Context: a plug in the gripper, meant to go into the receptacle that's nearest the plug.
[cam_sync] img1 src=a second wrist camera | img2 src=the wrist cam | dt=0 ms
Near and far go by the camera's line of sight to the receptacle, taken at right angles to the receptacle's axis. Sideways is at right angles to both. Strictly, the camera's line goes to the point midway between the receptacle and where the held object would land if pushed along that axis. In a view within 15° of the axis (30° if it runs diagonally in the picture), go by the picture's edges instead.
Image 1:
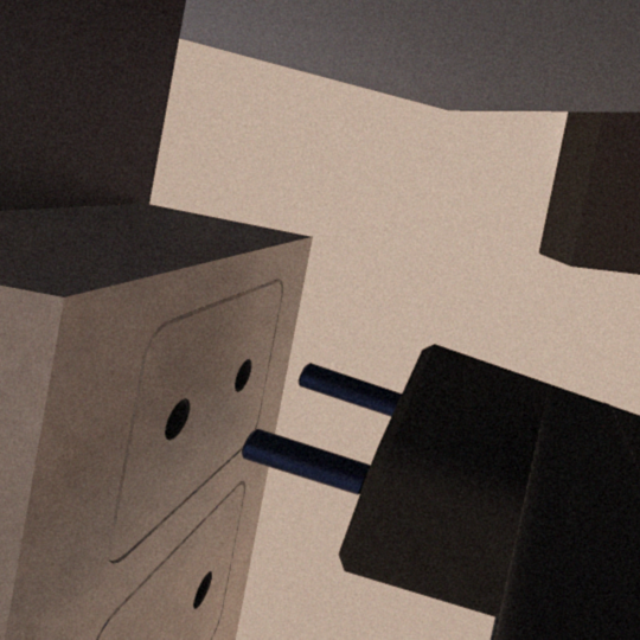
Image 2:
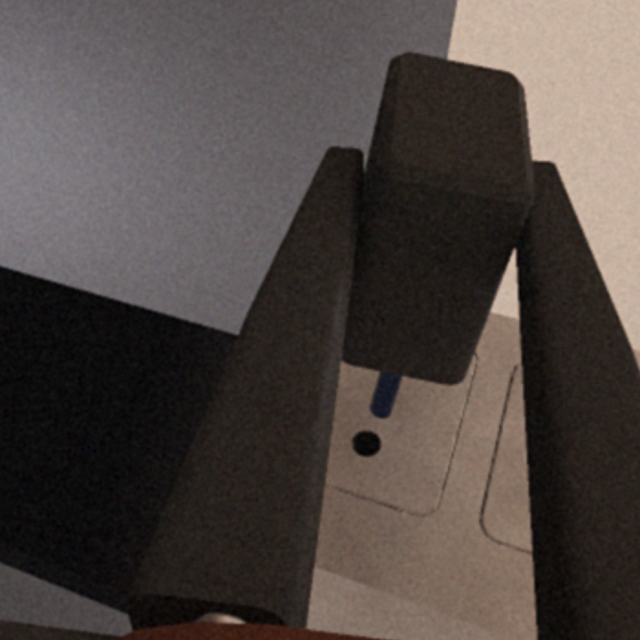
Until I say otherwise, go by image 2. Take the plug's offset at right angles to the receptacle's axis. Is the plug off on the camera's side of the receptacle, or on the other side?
the other side

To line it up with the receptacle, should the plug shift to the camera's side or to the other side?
the camera's side

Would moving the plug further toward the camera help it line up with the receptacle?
Yes

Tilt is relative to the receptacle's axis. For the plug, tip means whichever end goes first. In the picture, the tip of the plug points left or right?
left

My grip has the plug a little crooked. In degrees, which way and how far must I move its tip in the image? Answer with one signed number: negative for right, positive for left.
-9°

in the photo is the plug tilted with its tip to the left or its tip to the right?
left

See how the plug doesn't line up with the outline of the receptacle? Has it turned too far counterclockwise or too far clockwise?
counterclockwise

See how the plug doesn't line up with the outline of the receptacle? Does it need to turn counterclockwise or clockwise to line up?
clockwise

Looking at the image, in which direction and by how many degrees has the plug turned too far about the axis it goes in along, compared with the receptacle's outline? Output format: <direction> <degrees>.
counterclockwise 13
